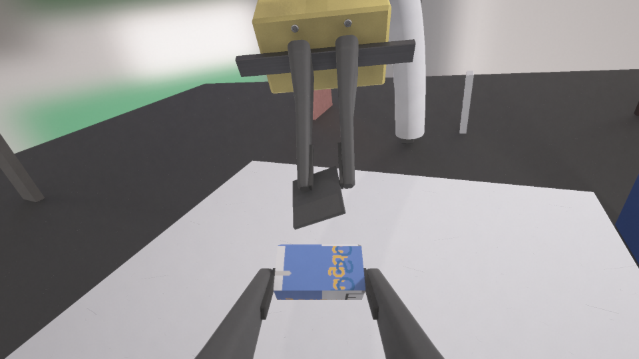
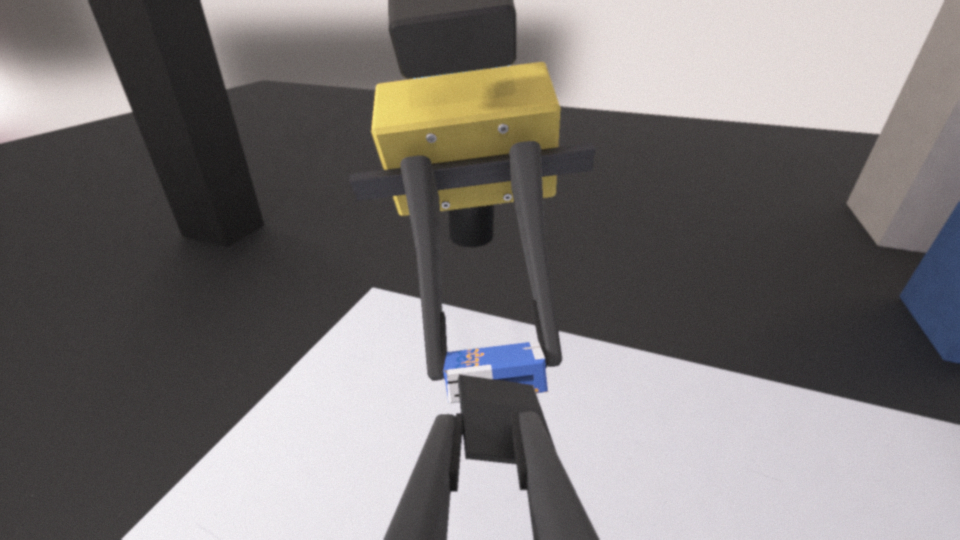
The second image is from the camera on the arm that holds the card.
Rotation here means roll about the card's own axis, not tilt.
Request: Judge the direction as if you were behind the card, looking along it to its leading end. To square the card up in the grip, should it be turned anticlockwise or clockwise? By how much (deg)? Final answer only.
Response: 15.6° anticlockwise

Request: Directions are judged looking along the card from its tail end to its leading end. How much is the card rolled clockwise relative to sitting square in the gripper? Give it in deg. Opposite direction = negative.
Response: 15.6

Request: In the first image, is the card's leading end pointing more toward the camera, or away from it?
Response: Toward
